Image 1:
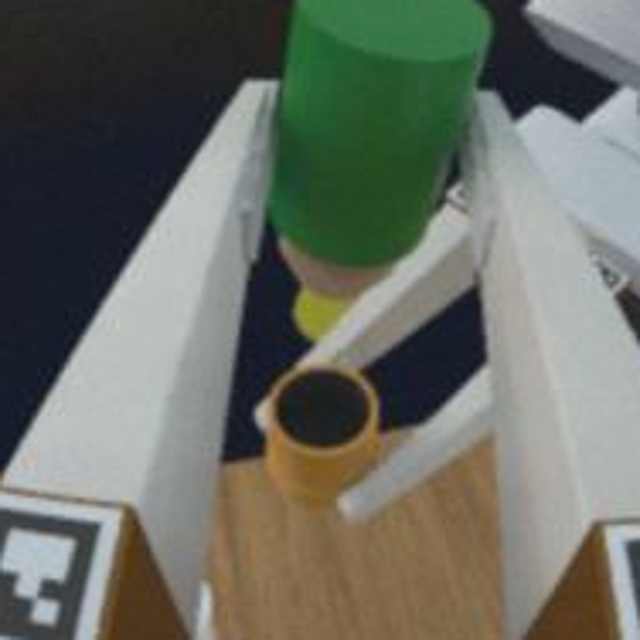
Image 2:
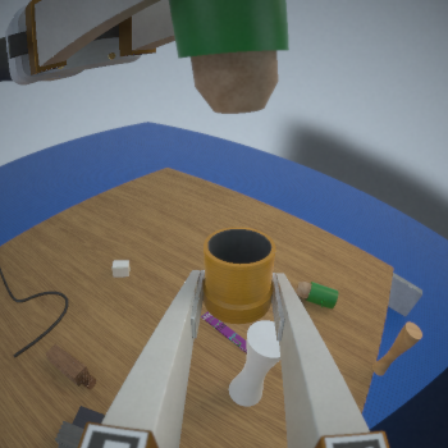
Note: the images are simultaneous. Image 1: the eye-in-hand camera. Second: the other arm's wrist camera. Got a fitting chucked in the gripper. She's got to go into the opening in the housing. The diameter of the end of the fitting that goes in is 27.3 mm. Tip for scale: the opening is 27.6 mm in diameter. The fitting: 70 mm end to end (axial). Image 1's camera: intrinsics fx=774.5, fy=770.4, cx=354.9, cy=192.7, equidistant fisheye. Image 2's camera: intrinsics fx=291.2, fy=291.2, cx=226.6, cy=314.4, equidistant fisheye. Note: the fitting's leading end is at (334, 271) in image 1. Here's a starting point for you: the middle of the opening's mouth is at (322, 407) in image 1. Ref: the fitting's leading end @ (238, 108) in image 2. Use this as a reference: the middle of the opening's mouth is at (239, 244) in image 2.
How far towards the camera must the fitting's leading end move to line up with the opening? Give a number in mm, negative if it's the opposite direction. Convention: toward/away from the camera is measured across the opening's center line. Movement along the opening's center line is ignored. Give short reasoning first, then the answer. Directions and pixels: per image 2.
Image 2: tip at (238, 108), opening at (239, 244)
Image 1: tip at (334, 271), opening at (322, 407)
Let g be the gap along the axis, d the offset away from image 2's camera, and s the offset to the right in image 2
s ≈ -1.9 mm
In image 2 it looks 48.6 mm out along the axis: 0.84 g + 0.55 d = 48.6
In image 1 it looks 31.6 mm out along the axis: 0.53 g - 0.54 d + 0.65 s = 31.6
Solving: g = 59.5 mm, d = -2.4 mm
Answer: -2.4
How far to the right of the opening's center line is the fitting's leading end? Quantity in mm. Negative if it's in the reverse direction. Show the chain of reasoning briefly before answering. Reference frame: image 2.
Tip at (238, 108), opening at (239, 244)
Gap along the axis ≈ 59.6 mm
Pushed straight in, it lands at (235, 247)
Its miss has a component of 4.4 px to the left
Scale that way ≈ 2.27 px/mm
Offset = 4.4 / 2.27 = 1.9 mm
Answer: -1.9
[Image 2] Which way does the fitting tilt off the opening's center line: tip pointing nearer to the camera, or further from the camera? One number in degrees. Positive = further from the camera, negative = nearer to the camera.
+6
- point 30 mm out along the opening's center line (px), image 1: (322, 347)
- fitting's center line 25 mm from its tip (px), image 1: (352, 194)
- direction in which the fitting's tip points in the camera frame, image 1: [-0.17, 0.73, 0.66]
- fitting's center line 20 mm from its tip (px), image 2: (233, 53)
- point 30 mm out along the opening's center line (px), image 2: (242, 181)
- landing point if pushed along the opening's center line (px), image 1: (332, 408)
